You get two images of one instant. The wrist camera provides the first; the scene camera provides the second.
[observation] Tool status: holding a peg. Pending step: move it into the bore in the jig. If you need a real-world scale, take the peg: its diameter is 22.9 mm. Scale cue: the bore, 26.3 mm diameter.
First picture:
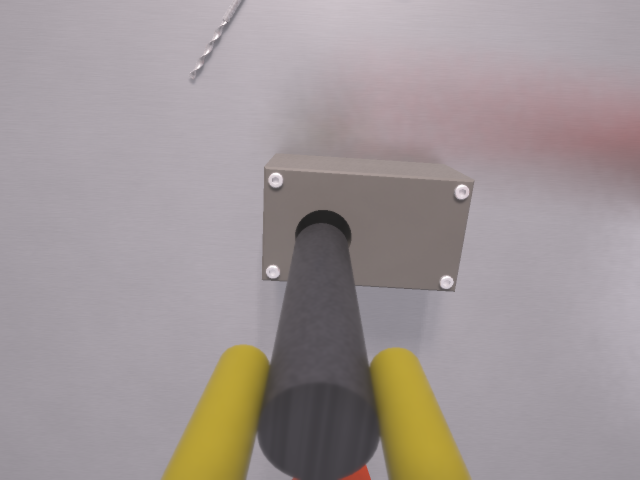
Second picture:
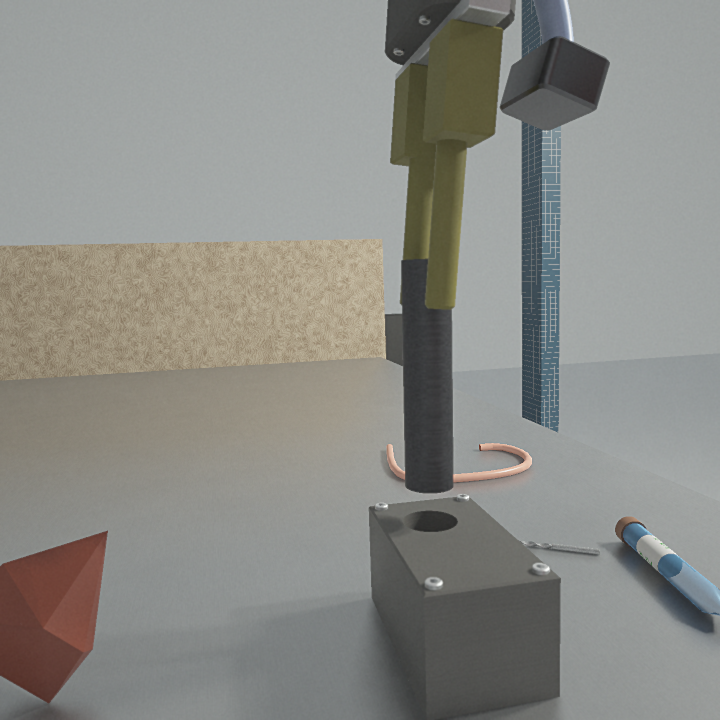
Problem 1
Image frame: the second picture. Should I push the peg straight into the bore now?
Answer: Yes. It's lined up and straight, so guide it straight in.
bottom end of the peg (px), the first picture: (321, 249)
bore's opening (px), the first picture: (323, 237)
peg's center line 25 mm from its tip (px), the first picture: (320, 271)
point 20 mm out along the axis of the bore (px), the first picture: (323, 252)
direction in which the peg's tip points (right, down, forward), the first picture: [0.01, -0.31, 0.95]
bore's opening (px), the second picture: (430, 520)
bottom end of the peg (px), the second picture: (429, 485)
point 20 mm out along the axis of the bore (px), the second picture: (429, 480)
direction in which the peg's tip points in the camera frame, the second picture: [0.03, 0.99, 0.12]
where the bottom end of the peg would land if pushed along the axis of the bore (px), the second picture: (429, 520)
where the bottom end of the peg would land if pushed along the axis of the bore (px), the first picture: (321, 236)
